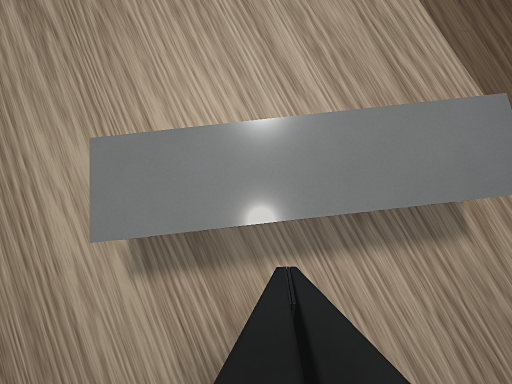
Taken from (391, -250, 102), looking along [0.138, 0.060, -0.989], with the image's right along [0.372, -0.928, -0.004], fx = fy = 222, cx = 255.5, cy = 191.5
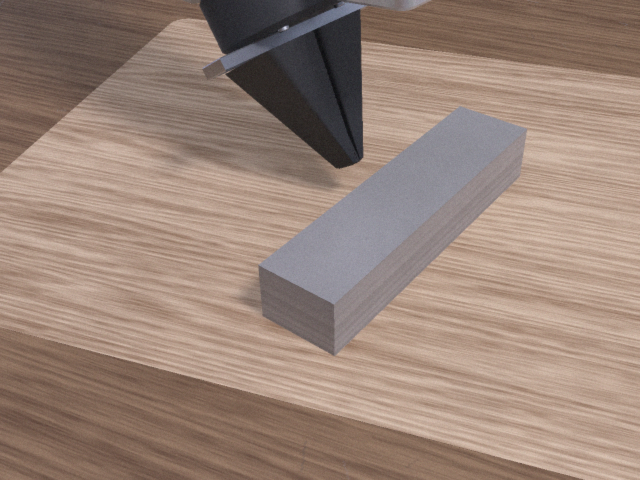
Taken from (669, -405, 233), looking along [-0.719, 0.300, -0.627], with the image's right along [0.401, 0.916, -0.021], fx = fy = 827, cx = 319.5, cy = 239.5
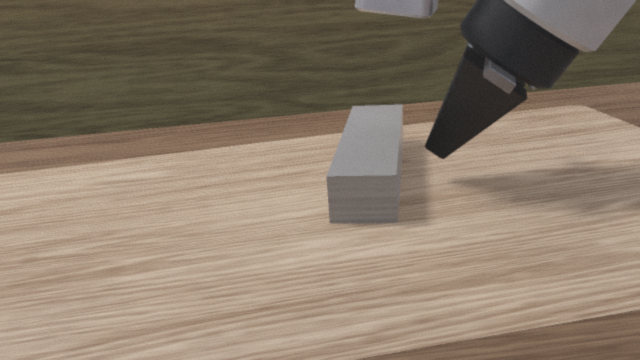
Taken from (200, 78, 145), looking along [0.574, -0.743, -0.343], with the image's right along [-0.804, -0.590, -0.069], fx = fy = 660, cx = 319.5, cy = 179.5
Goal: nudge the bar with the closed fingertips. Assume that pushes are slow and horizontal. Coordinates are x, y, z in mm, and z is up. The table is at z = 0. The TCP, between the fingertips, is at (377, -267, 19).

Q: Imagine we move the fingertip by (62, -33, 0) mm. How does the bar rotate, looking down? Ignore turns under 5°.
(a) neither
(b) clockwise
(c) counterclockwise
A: c
